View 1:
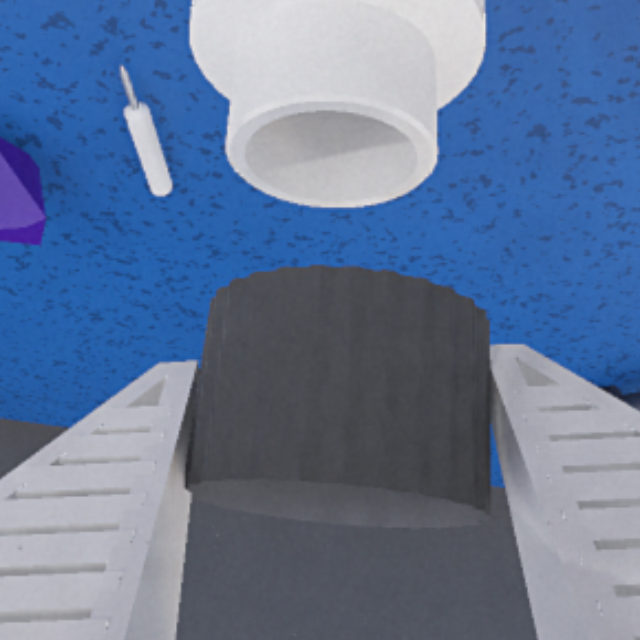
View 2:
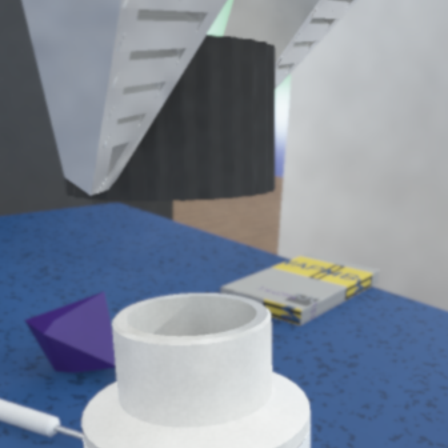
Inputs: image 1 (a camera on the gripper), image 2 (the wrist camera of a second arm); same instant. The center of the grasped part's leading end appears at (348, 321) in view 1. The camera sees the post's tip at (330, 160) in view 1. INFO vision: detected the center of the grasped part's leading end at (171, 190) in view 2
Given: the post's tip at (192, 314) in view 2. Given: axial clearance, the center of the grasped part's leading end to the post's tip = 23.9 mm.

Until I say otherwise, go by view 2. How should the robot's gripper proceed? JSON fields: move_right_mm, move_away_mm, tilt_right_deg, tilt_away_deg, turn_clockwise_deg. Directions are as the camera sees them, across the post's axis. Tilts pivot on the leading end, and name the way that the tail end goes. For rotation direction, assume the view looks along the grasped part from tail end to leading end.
{"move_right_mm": 2.4, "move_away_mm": 2.4, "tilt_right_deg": -1, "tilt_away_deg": -2, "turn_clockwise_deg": 0}
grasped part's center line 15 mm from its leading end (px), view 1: (339, 435)
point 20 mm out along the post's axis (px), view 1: (324, 290)
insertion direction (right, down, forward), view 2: [0.03, 0.96, 0.28]
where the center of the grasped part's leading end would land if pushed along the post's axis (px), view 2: (179, 318)
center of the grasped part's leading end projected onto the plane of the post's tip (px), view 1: (353, 164)
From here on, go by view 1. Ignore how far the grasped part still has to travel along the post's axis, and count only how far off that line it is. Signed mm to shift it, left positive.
3.3 mm
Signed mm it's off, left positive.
-3.3 mm
